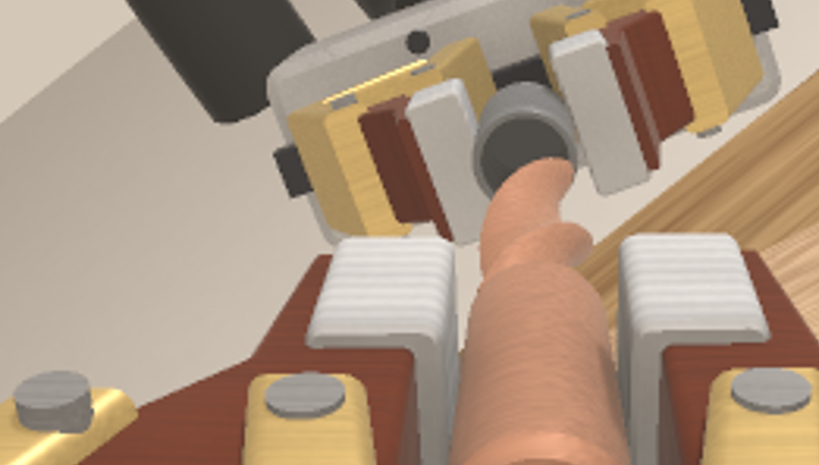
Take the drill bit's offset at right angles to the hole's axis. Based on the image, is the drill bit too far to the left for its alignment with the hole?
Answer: No
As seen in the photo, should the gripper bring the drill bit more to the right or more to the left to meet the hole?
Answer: It should bring it more to the left.
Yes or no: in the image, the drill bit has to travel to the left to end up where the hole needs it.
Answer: Yes
